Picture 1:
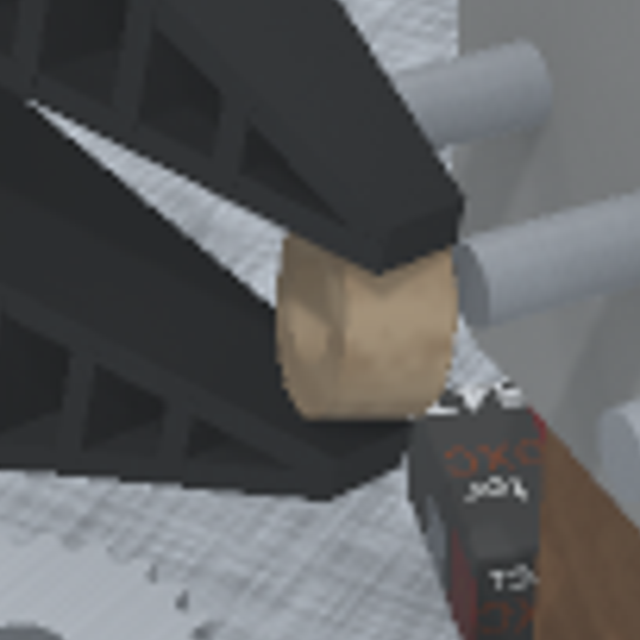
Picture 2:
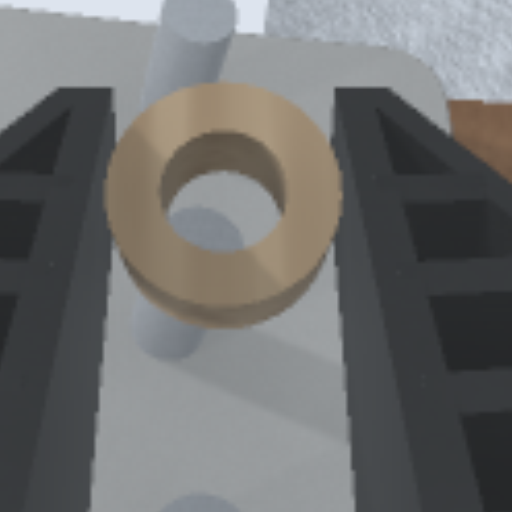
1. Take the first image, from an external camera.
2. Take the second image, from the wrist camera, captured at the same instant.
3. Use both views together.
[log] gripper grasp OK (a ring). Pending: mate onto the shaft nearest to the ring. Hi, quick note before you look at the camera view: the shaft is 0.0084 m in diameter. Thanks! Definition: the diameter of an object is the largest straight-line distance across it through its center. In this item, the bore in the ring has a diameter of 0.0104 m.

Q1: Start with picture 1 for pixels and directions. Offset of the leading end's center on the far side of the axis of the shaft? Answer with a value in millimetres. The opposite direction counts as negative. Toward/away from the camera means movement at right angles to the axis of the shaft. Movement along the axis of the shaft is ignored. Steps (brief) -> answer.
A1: Picture 1: leading end at (419, 309), shaft at (468, 285)
Picture 2: leading end at (223, 225), shaft at (200, 246)
Let g be the gap along the axis, d the offset away from picture 1's camera, and s the offset downward in picture 1
s ≈ 0.9 mm
In picture 1 it looks 4.9 mm out along the axis: 0.92 g + 0.4 d = 4.9
In picture 2 it looks 1.2 mm across the axis (right is positive): 0.85 d + 0.52 s = 1.2
Solving: g = 5.0 mm, d = 0.9 mm
=> 0.9
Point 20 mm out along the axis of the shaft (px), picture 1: (268, 340)
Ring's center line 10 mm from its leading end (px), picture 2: (223, 191)
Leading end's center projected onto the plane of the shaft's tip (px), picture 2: (213, 248)
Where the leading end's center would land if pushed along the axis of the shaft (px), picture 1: (467, 296)
